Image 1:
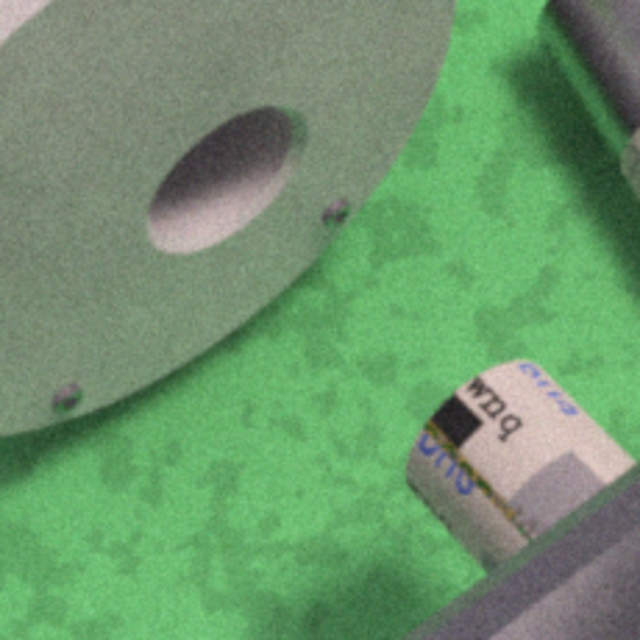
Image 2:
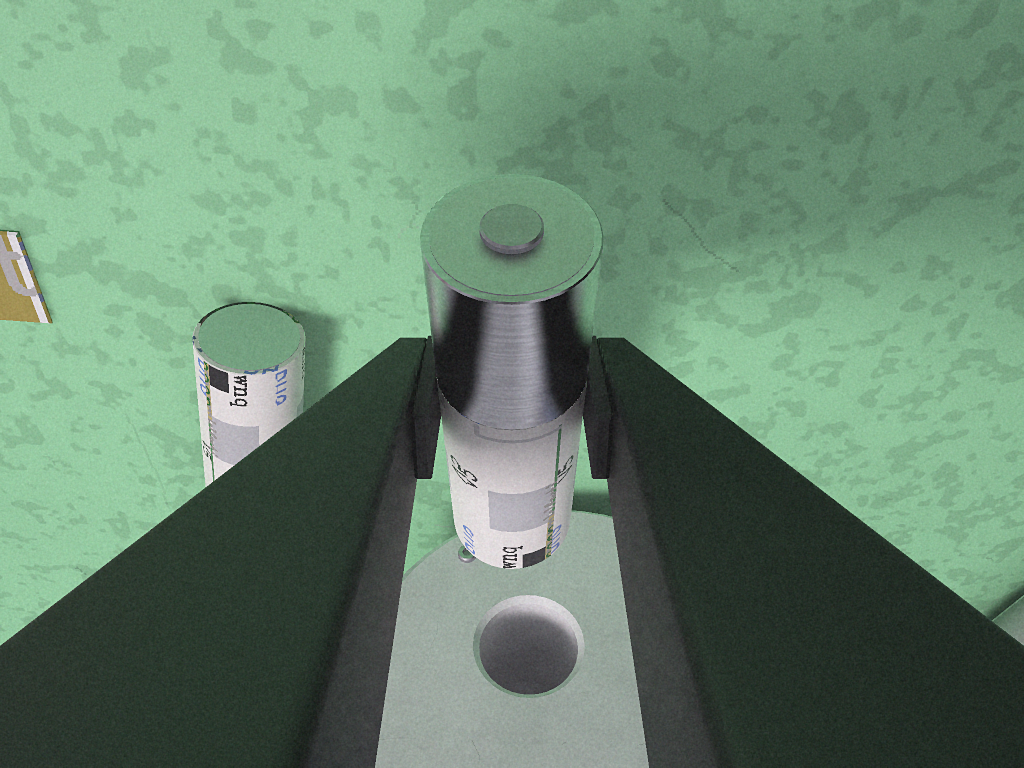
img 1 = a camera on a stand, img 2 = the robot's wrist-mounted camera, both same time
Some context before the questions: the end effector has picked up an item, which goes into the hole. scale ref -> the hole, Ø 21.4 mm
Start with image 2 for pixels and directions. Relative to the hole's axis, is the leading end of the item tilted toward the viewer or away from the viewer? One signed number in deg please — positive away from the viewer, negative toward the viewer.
9.5
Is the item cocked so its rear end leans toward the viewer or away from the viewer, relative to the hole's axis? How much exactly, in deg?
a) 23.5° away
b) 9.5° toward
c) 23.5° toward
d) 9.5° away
b
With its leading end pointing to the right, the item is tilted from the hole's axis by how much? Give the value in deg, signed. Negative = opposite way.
-0.1
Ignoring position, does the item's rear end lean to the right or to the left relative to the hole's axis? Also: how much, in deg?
right, 0.1°
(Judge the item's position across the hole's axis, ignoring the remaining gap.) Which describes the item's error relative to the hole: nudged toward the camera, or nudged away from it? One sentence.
It's nudged away from the camera.
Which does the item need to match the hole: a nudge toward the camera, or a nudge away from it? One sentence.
It needs a nudge toward the camera.
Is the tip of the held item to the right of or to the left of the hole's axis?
left
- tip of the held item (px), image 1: (475, 428)
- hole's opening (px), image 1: (228, 181)
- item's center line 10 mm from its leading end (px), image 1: (528, 484)
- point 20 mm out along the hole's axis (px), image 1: (326, 296)
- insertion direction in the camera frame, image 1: [-0.62, -0.73, 0.28]
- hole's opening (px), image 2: (528, 644)
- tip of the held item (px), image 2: (512, 515)
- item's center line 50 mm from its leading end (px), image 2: (511, 342)
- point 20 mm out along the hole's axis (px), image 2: (530, 594)
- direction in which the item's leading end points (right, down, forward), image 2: [0.00, 0.59, 0.81]
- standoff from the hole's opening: 44 mm
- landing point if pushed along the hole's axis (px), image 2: (512, 637)
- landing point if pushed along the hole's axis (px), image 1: (253, 171)
